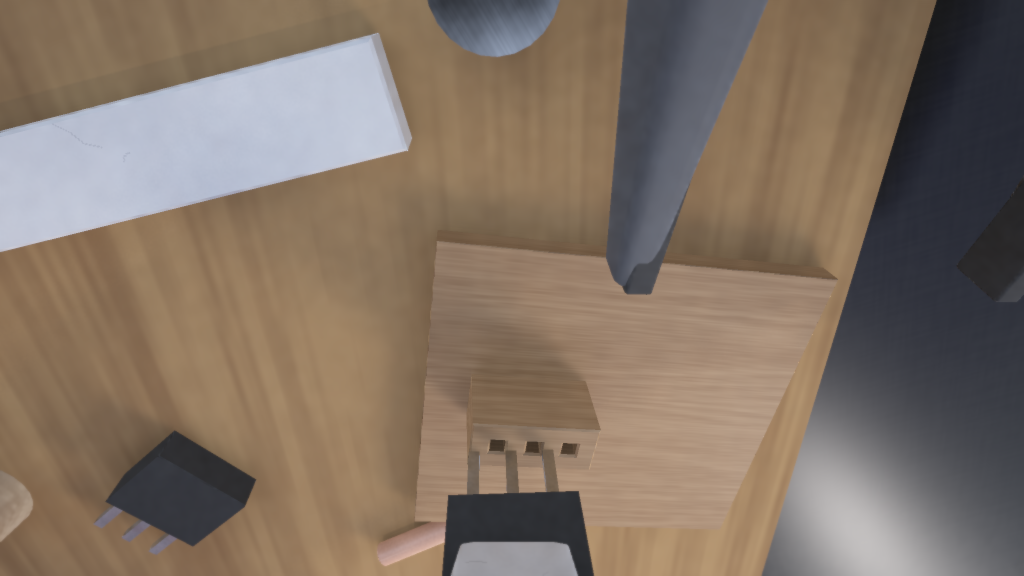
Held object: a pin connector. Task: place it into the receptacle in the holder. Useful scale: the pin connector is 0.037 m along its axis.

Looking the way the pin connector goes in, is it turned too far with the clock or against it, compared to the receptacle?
Against it
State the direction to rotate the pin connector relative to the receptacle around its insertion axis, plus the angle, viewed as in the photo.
clockwise, 8°
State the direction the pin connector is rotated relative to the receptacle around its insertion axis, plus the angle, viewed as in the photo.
counterclockwise, 8°
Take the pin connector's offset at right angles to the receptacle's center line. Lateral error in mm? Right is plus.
-5.1 mm
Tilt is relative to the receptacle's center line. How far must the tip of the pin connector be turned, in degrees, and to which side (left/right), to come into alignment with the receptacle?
2 degrees, left
